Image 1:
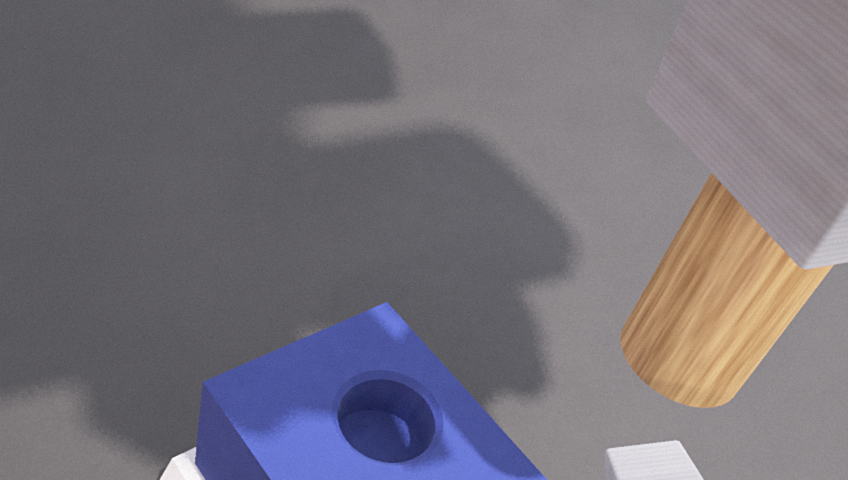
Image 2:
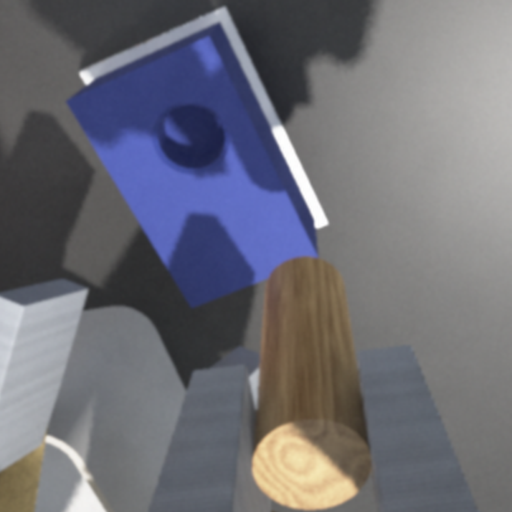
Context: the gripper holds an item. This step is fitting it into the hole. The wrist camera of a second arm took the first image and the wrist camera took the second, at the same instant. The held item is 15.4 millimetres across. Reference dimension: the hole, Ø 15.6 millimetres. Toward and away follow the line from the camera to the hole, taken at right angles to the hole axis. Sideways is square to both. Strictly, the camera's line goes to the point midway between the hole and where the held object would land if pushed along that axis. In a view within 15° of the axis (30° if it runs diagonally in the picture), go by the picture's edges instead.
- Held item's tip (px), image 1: (679, 356)
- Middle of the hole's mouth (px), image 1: (388, 415)
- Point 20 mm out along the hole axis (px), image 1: (417, 331)
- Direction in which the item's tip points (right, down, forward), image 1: [-0.23, 0.73, 0.64]
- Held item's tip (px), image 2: (305, 291)
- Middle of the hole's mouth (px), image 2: (190, 139)
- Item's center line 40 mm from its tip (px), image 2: (311, 455)
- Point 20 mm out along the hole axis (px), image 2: (175, 170)
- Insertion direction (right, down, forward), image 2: [-0.03, -0.39, 0.92]
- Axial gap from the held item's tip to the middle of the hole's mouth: 35.3 mm
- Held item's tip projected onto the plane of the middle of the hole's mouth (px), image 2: (302, 212)
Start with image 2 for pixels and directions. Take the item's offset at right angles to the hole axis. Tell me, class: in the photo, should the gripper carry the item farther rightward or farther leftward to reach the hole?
It should carry it farther leftward.
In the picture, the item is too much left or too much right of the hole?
Too much right
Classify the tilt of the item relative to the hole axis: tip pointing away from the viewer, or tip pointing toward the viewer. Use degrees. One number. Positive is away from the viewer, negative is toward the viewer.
0.6
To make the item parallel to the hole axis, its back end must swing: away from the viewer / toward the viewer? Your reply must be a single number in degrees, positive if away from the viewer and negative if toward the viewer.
0.6
